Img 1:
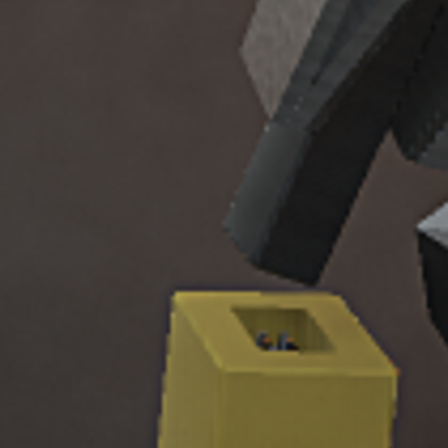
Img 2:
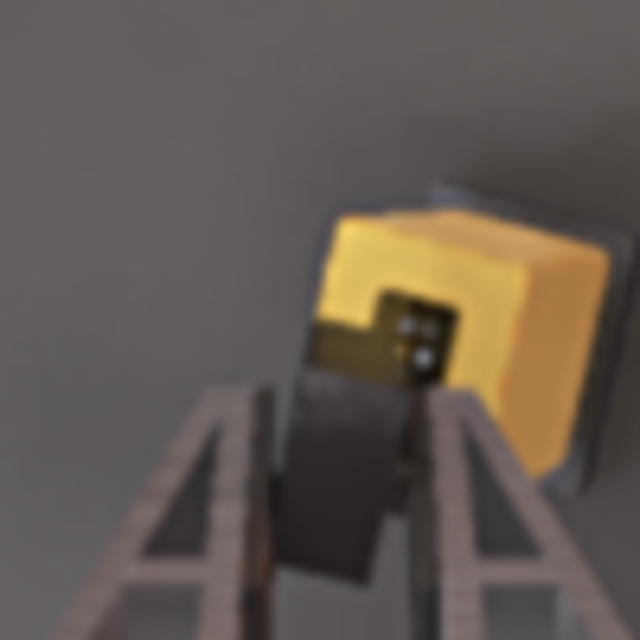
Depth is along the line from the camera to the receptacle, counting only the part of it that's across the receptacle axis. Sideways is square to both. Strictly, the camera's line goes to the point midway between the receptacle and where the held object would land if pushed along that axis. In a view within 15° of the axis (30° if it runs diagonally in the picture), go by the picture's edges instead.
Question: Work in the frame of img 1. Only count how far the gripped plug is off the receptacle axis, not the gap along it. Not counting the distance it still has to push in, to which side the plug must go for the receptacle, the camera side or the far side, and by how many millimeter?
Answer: To the far side, 3 mm.
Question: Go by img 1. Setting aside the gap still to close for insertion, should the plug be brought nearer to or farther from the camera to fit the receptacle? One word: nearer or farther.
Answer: farther
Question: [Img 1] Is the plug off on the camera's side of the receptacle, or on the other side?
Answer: the camera's side
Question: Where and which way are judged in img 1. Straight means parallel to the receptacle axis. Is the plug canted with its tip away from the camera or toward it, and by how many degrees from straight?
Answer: Tip toward the camera, 4.3°
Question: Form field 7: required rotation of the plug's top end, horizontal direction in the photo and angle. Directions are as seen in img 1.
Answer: Left, 16.7°
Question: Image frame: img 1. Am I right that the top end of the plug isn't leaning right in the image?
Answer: No
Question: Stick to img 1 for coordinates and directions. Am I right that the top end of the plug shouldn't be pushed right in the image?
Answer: Yes
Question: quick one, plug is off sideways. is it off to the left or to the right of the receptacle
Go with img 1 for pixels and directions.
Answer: to the left
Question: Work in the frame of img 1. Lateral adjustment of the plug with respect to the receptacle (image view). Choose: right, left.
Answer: Right
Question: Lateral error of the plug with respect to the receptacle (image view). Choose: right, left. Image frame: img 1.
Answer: Left
